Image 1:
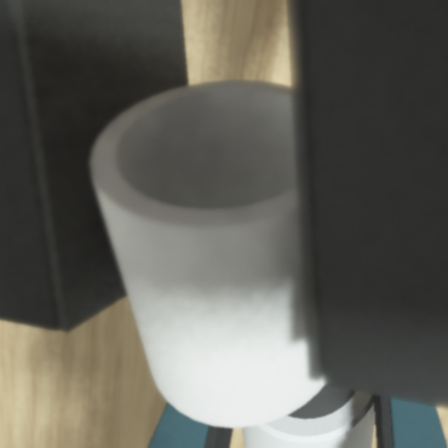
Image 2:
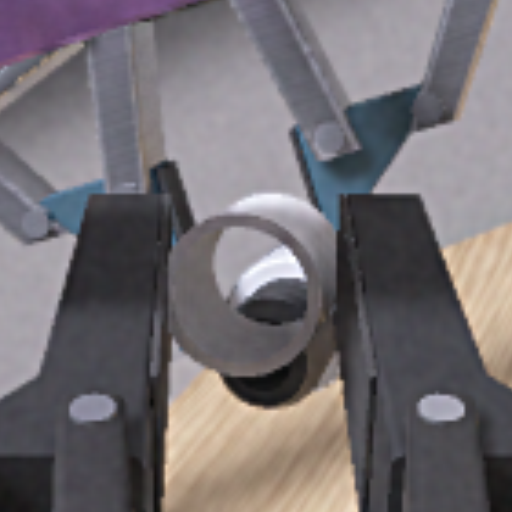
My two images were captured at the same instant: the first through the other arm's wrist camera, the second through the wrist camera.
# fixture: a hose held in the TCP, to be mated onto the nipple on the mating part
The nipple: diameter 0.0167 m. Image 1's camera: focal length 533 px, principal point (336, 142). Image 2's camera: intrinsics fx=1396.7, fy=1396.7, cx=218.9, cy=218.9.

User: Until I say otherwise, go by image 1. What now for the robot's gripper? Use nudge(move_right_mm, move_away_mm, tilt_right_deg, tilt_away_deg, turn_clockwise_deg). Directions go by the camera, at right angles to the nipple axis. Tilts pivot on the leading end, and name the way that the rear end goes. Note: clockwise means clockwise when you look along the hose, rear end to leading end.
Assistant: nudge(7.4, 12.1, 0, 0, 0)
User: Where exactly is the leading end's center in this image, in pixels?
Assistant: (248, 333)
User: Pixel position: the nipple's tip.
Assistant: (307, 247)
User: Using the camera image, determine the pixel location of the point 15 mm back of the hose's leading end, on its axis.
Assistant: (237, 232)
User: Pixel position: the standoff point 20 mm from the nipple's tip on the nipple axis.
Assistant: (306, 115)
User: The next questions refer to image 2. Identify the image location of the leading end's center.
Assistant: (273, 265)
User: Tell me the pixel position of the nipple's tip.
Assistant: (262, 363)
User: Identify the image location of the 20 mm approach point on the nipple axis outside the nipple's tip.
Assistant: (235, 396)
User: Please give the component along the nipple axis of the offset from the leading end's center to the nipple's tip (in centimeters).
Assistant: 0.02 cm
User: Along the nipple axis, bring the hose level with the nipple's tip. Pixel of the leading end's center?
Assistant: (273, 265)
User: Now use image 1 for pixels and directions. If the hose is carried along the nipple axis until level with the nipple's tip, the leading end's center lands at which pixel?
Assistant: (248, 334)
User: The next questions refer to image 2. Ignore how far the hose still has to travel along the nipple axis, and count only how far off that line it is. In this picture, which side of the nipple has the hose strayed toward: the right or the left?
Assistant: It has strayed toward the right.
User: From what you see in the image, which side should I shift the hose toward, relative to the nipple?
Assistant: The left
